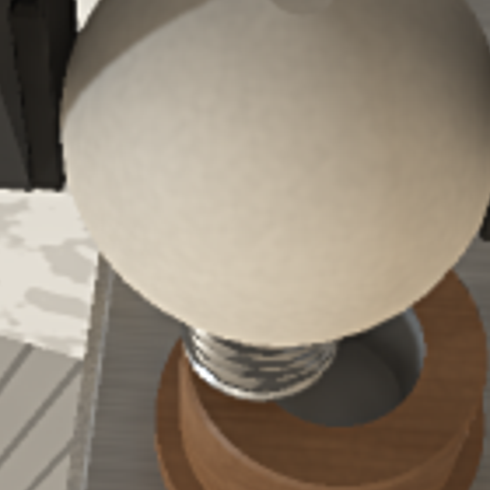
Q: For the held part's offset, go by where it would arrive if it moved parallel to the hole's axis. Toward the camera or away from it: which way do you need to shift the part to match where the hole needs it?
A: Away

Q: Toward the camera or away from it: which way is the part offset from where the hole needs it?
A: Toward

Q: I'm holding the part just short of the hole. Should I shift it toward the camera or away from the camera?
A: I should shift it away from the camera.

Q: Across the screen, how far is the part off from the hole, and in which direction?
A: 6 mm to the left

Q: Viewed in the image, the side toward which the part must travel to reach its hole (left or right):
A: Right

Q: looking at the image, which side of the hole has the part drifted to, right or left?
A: left
